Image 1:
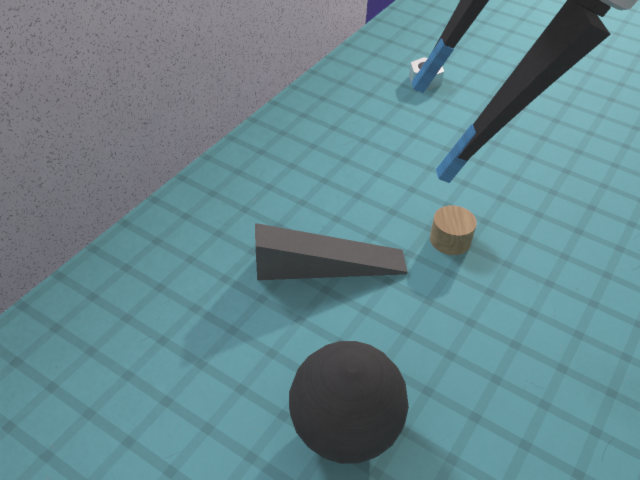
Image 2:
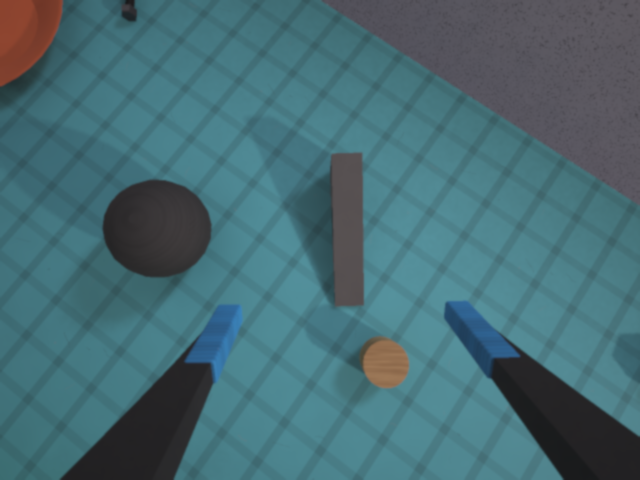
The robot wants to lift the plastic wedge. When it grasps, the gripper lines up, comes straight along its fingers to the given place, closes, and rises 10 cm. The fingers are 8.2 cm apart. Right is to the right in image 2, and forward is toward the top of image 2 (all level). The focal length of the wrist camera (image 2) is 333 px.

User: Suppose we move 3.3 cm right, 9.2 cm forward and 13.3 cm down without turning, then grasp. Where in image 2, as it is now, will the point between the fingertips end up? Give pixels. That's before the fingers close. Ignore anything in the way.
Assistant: [369, 190]

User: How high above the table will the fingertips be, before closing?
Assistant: 1.2 cm

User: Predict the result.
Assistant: It's held firmly, and lifts cleanly.

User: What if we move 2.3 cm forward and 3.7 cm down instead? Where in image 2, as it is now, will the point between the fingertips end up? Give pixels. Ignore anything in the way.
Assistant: [337, 262]

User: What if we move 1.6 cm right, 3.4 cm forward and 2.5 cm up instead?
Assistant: [394, 215]

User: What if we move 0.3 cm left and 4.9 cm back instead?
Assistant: [337, 442]
